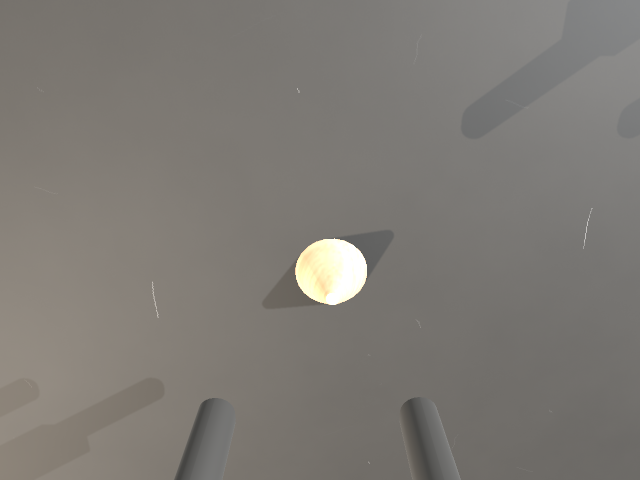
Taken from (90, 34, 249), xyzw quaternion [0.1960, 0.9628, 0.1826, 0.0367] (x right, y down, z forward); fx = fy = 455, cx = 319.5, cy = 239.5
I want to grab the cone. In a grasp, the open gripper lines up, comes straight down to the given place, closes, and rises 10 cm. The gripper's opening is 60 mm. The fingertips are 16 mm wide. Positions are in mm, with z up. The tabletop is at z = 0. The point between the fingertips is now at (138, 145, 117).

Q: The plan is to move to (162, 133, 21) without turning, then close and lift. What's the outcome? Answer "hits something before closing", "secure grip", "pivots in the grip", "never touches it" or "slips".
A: hits something before closing

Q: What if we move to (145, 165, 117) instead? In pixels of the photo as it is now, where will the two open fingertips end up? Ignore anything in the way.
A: (243, 458) and (399, 457)

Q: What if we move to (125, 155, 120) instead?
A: (278, 431) and (443, 430)

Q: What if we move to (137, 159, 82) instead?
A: (266, 380) and (399, 380)
